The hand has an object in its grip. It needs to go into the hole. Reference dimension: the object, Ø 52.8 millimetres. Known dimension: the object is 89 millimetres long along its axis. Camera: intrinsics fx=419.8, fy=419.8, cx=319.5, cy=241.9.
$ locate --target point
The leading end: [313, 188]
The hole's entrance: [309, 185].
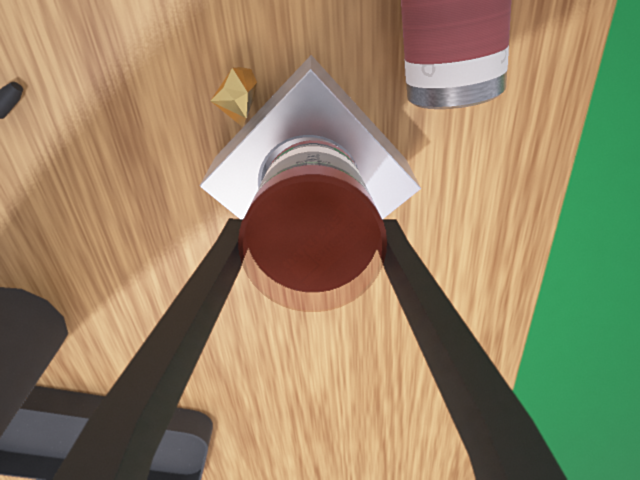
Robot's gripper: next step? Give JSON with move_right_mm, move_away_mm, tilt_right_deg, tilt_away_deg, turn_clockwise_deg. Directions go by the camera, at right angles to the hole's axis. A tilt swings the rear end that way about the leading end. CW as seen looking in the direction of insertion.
{"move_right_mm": -2.4, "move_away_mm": 4.4, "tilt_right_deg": 0, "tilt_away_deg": 11, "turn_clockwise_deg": 0}

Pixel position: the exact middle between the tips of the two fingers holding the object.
[312, 232]

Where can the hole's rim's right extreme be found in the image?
[356, 186]

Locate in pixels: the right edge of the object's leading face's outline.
[357, 189]

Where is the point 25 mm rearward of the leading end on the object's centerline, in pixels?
[313, 200]

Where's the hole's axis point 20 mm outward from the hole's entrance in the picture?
[308, 200]

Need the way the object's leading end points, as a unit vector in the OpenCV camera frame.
[-0.01, -0.36, 0.93]

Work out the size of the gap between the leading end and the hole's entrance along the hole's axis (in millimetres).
14

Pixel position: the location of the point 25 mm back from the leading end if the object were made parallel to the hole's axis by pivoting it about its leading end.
[313, 210]

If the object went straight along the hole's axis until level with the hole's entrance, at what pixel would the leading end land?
[313, 178]
